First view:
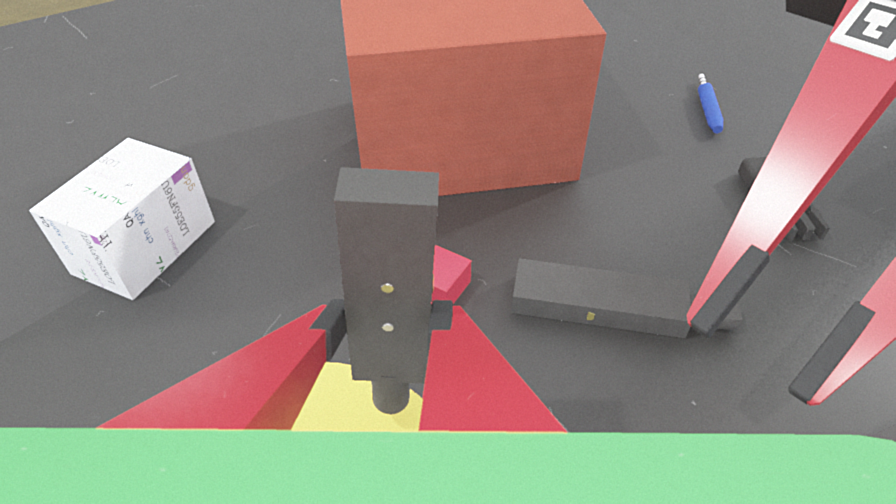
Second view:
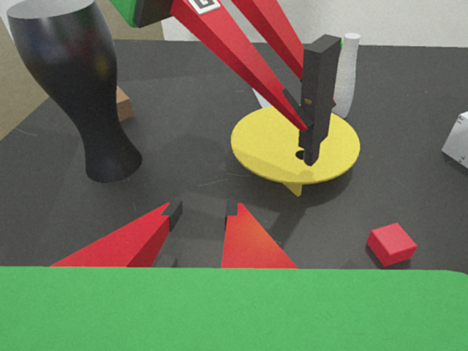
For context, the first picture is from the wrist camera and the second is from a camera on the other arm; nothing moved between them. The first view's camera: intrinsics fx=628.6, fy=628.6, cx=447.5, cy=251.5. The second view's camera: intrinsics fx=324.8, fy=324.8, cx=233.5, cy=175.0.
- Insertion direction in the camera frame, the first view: [0.00, 0.70, 0.72]
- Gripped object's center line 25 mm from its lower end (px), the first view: (390,355)
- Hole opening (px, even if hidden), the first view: (347,456)
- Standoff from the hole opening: 8.8 mm
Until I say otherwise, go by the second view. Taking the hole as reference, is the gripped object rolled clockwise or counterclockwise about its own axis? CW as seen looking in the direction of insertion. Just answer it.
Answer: Counterclockwise
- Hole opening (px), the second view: (303,154)
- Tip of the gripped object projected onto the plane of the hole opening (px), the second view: (309,171)
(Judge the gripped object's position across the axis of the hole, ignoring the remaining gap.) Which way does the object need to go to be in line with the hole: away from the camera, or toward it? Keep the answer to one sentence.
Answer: It needs to go away from the camera.
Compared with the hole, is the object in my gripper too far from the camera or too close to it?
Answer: It's too close to the camera.
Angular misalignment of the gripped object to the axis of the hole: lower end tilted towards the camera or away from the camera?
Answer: Away
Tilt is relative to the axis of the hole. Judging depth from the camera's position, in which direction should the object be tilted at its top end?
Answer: Away from the camera's position
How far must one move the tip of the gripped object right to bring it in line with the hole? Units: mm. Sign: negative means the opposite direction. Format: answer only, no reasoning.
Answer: -6.3
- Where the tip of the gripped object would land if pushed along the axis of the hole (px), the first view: (392,415)
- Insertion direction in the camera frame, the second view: [0.04, 0.72, 0.69]
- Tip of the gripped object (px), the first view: (391,401)
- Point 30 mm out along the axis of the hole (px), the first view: (334,404)
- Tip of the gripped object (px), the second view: (311,162)
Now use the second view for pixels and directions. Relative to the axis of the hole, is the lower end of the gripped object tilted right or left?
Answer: Right
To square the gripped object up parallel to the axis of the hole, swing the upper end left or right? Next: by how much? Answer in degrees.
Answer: 2.5° right
